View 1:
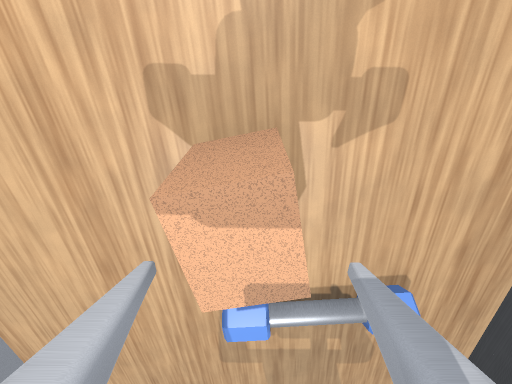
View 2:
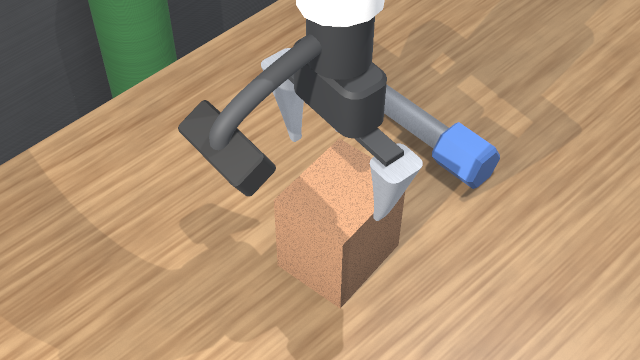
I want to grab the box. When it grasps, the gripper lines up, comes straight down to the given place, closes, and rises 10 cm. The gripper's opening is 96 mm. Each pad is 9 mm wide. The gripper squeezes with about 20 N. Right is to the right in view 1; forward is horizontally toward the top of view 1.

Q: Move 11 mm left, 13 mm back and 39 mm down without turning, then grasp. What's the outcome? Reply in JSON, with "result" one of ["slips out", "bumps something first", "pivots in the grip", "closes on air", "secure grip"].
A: {"result": "secure grip"}

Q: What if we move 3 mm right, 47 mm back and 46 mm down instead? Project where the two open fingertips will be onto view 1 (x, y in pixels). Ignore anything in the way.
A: (193, 267) and (320, 268)

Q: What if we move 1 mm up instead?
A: (155, 267) and (348, 268)

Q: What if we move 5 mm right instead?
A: (165, 266) and (358, 267)

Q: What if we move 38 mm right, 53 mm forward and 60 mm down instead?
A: (236, 131) and (390, 133)
